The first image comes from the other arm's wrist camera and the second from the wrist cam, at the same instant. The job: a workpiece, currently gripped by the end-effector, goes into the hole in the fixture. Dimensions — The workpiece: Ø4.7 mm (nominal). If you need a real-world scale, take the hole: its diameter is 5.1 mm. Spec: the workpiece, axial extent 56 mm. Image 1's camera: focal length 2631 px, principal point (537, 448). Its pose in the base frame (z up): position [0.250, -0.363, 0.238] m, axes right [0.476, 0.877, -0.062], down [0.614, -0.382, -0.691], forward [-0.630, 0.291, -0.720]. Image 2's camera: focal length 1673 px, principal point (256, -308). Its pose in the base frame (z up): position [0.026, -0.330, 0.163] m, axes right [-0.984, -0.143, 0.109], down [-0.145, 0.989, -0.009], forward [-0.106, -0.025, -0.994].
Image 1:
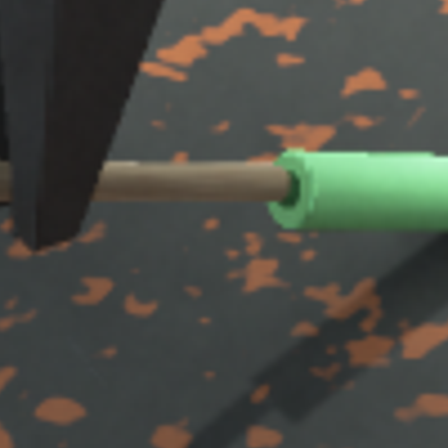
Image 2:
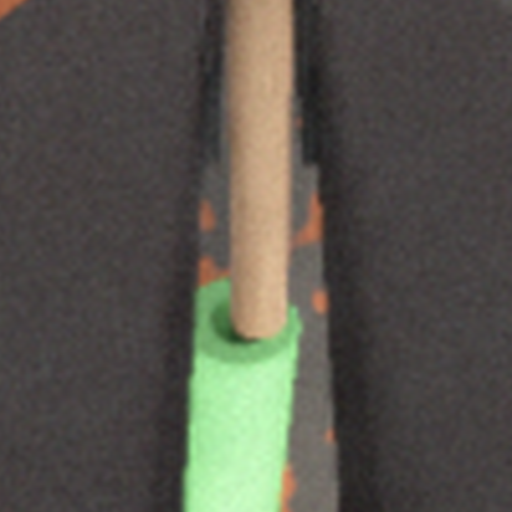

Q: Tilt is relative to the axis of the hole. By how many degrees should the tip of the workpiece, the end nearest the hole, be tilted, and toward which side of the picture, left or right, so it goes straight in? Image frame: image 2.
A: 4° to the left

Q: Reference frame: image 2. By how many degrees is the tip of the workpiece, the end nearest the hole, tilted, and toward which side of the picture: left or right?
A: 4° to the right

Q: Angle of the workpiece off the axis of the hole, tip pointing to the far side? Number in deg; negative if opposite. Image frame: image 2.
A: 2

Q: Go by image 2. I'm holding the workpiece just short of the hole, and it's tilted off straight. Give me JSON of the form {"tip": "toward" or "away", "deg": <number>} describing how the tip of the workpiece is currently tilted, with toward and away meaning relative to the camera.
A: {"tip": "away", "deg": 2}
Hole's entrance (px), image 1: (288, 190)
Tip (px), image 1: (279, 183)
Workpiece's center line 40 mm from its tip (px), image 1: (21, 181)
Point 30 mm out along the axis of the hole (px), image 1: (88, 185)
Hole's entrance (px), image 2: (240, 320)
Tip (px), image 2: (259, 318)
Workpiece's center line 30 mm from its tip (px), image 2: (259, 53)
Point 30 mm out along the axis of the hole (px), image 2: (264, 49)
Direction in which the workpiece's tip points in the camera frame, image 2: [0.00, 0.85, 0.52]
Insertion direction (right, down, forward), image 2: [-0.07, 0.87, 0.49]
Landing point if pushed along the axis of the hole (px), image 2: (258, 320)
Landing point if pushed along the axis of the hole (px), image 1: (281, 183)
